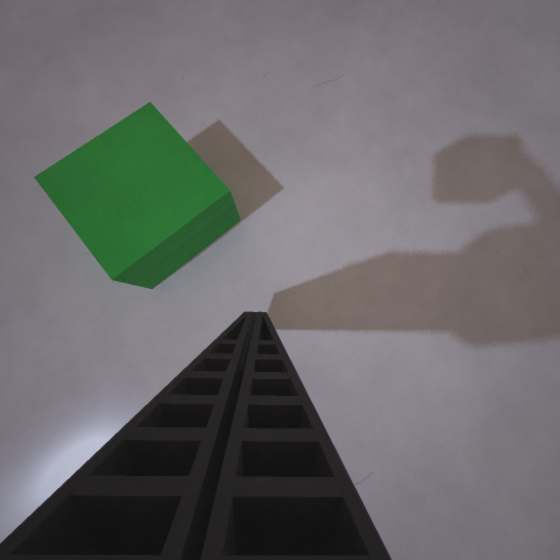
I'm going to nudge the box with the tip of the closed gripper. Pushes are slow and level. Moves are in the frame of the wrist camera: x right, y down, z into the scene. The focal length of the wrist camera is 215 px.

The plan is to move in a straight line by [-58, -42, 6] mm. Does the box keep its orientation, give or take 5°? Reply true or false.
false
